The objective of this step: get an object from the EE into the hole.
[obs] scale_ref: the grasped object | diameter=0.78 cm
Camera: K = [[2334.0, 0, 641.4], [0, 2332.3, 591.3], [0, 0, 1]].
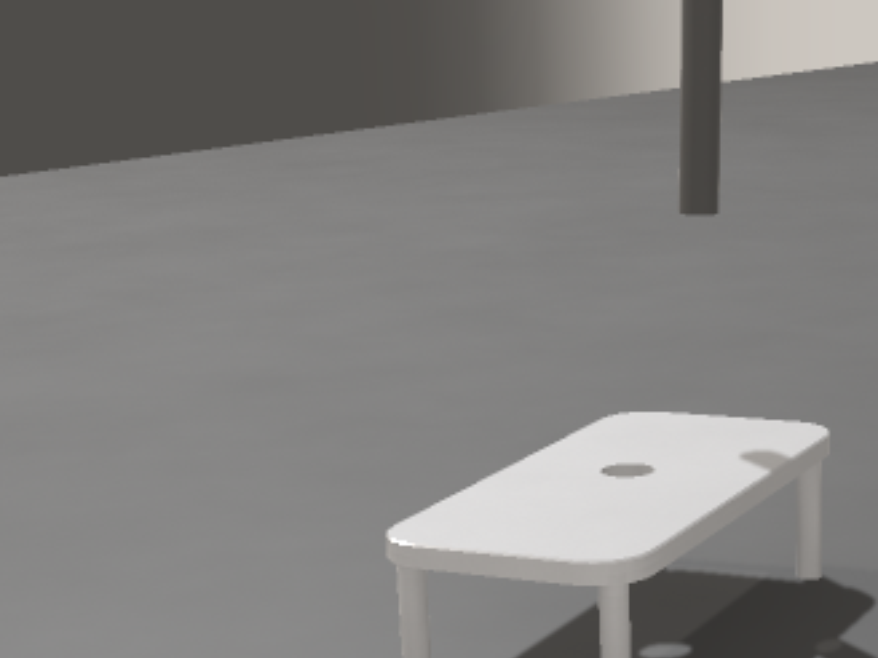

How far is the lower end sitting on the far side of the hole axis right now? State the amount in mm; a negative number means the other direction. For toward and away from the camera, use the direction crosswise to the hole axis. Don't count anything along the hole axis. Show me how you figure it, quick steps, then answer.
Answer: Lower end at (698, 212), hole at (627, 470)
Gap along the axis ≈ 43.0 mm
Pushed straight in, it lands at (703, 429)
Its miss has a component of 38.6 px away from the camera
Scale that way ≈ 1.25 px/mm
Offset = 38.6 / 1.25 = 30.9 mm
So: +30.9
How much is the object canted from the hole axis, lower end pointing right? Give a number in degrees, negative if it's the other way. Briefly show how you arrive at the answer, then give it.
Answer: Lower end at (698, 212)
30 mm back along its center line: (701, 53)
If it were straight, that would be at (695, 53)
The difference has a component of 6.1 px right
At about 5.3 px/mm, that's 6.1 / 5.3 = 1.2 mm
Its top leans asin(1.2 / 30) = 2° that way, so its lower end points left
So: -2
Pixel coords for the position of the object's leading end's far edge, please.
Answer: (698, 209)
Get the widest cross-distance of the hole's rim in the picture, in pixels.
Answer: 54
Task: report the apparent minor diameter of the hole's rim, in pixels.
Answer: 13
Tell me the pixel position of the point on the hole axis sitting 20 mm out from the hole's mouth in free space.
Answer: (624, 364)
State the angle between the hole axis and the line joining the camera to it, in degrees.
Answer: 76
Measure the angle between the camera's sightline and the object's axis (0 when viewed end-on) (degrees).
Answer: 81
